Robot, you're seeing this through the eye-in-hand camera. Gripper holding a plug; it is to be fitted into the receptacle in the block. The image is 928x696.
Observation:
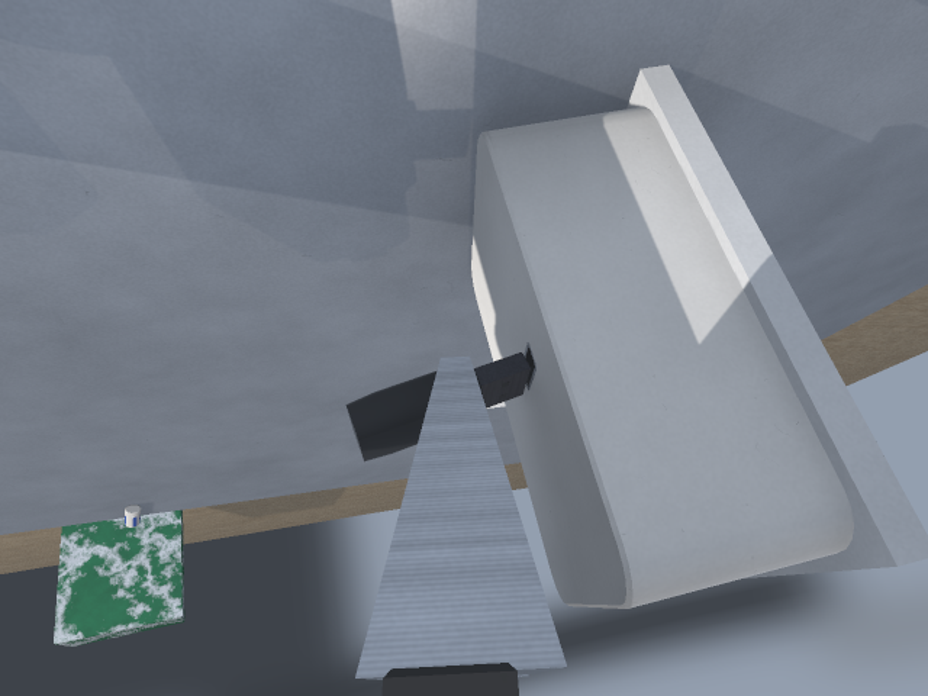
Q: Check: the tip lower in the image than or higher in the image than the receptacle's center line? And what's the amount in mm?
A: Lower, 1.1 mm
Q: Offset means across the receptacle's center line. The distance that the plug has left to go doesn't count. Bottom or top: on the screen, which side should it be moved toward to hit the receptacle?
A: top
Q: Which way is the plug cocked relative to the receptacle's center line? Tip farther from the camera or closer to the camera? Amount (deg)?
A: Farther, 8°
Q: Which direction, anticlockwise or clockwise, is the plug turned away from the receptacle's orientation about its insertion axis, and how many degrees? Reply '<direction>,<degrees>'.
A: anticlockwise,7
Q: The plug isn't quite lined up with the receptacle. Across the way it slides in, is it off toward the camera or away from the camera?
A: away
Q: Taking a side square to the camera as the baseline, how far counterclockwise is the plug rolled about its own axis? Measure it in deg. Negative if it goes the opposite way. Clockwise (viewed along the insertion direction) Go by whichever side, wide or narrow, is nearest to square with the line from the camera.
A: +25
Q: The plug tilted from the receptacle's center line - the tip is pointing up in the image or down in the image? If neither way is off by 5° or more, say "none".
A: Up
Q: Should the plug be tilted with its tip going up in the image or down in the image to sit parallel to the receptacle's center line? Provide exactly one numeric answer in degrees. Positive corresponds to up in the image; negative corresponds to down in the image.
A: -7
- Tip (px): (522, 373)
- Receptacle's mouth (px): (528, 367)
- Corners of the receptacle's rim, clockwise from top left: (528, 345), (535, 366), (528, 387), (522, 368)
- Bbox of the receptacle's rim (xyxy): [522, 345, 535, 387]
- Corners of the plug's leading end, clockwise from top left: (521, 351), (531, 367), (523, 395), (515, 379)
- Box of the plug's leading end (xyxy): [515, 351, 531, 395]
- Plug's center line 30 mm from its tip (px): (393, 420)
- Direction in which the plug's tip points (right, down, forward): [0.92, -0.31, 0.25]
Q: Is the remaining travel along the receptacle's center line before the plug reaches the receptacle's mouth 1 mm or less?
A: Yes
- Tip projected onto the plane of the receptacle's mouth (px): (526, 373)
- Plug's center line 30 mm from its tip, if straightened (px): (388, 402)
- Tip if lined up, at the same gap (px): (524, 368)
